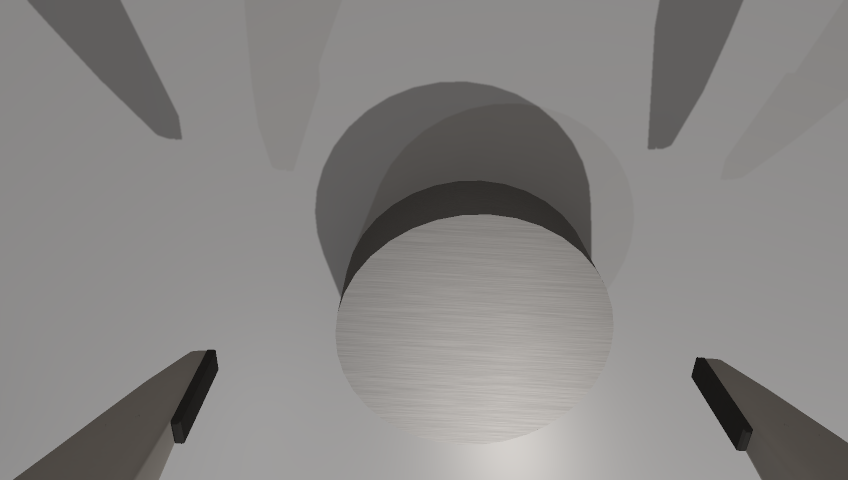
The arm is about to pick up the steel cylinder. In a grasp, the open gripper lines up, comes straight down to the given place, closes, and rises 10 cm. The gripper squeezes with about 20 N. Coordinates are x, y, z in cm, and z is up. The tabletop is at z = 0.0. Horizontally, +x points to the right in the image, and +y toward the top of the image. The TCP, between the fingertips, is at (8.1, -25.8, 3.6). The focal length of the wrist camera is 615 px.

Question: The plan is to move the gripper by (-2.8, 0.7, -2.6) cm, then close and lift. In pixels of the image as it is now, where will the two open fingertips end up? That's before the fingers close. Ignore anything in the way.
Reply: (133, 275) and (549, 282)

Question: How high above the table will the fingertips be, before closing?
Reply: 1.0 cm

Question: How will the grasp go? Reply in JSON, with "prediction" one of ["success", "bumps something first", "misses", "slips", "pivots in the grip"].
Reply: {"prediction": "bumps something first"}
